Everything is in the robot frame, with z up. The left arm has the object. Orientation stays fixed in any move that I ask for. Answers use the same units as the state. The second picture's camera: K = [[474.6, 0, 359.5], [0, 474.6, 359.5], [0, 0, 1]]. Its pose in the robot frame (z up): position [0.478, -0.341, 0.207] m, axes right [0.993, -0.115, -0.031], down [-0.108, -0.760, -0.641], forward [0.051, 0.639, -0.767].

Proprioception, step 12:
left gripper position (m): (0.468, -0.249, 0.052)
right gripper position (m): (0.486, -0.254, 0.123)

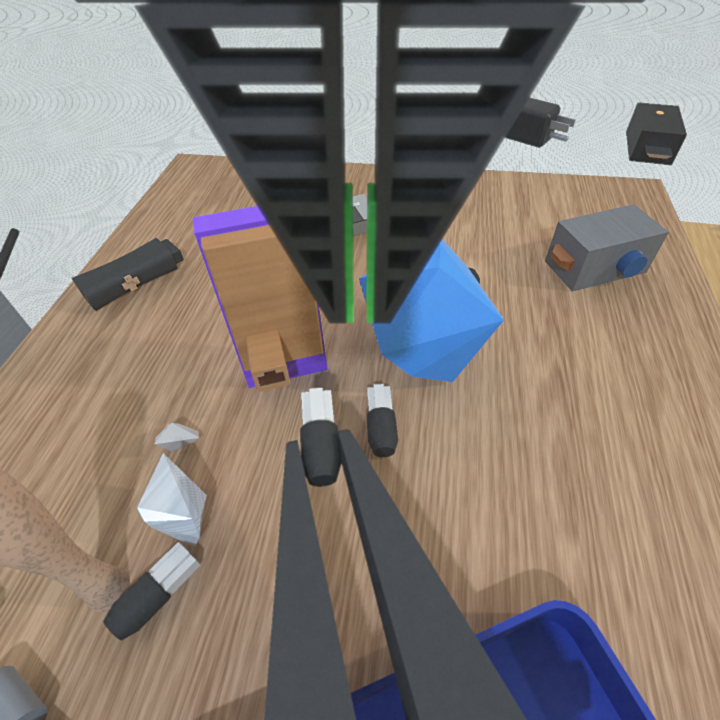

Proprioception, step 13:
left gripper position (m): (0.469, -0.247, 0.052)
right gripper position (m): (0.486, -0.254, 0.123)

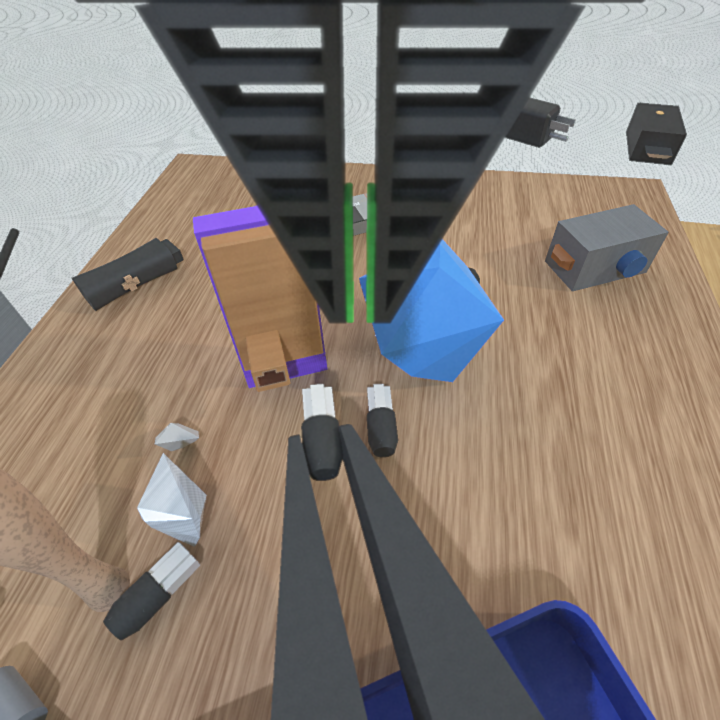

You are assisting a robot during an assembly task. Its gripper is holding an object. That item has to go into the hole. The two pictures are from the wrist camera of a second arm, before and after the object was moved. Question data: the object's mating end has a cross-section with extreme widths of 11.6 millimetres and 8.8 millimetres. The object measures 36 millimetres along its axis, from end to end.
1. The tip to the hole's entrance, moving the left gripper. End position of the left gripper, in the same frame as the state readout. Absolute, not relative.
(0.448, -0.228, 0.040)
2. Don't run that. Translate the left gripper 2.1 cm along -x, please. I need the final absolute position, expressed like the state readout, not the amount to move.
(0.448, -0.247, 0.052)
